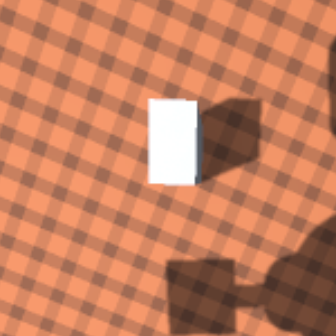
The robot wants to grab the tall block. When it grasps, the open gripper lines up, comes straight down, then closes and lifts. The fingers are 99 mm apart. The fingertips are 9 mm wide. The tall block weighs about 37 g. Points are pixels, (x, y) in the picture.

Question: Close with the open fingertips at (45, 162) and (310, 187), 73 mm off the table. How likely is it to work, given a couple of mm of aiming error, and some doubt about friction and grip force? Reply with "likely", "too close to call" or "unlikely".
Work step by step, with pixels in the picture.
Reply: Way in: clear.
The fingers overlap it by 36 mm from their tips.
Width at the pads: 15 mm
Once gripped, the pads press on it head-on.
Weight: about 37 g
Center of mass: (181, 150), 11 mm horizontally from the middle of where it's gripped
The pads can hold that.
Answer: likely
